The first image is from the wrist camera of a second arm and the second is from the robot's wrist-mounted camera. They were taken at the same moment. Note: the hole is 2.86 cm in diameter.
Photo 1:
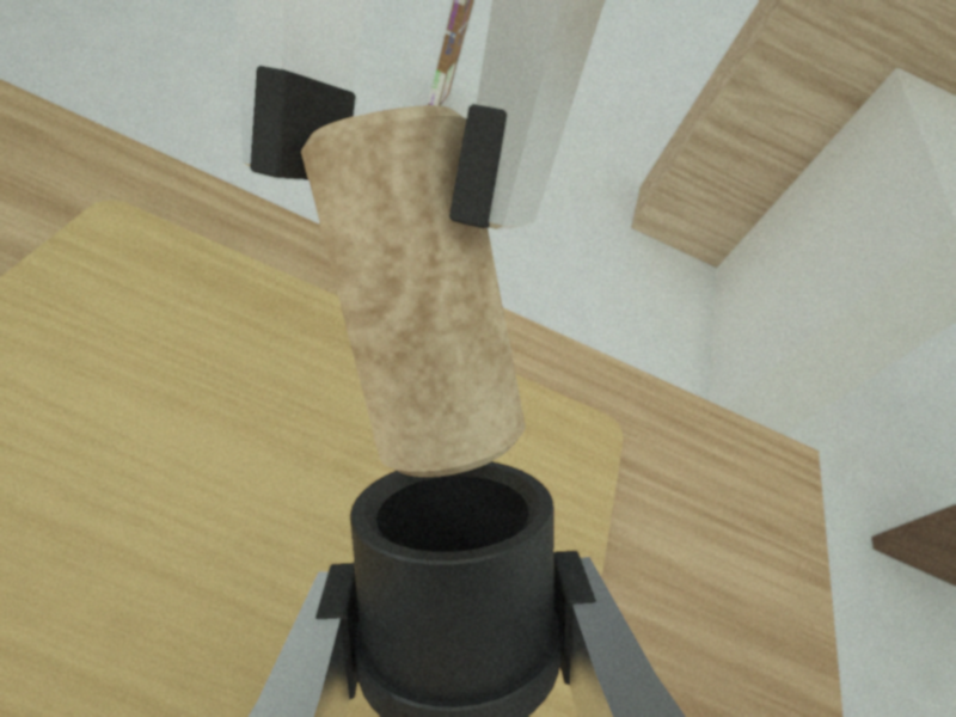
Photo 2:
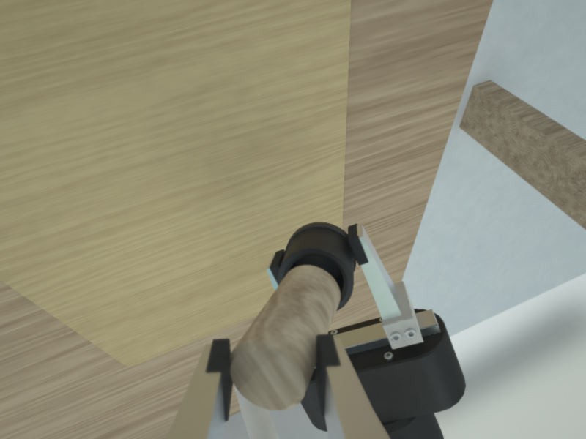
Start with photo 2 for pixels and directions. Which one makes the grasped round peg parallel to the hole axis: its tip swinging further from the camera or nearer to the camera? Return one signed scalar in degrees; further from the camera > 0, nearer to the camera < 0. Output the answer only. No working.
3
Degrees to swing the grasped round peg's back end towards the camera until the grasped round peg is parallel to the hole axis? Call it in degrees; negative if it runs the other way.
3
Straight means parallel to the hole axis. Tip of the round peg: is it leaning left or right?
Right.
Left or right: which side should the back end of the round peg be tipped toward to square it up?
Right
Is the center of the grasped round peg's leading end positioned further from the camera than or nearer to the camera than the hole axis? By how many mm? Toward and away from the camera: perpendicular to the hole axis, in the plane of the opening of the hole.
Nearer, 2.2 mm
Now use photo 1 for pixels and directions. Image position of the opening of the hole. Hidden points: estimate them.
(452, 501)
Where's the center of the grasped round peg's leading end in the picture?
(454, 447)
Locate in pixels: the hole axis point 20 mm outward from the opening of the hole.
(448, 400)
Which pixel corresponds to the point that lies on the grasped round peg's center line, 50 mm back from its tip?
(393, 172)
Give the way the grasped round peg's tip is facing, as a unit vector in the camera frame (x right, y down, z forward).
[0.19, 0.95, 0.23]
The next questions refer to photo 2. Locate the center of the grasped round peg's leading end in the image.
(312, 289)
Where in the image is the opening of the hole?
(314, 283)
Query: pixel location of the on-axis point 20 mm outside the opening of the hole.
(309, 305)
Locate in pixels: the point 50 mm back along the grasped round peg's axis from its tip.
(271, 365)
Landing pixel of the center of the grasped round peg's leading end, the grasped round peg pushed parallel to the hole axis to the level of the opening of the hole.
(314, 279)
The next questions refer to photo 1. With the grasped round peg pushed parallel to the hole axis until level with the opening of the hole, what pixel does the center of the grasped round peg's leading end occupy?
(456, 495)
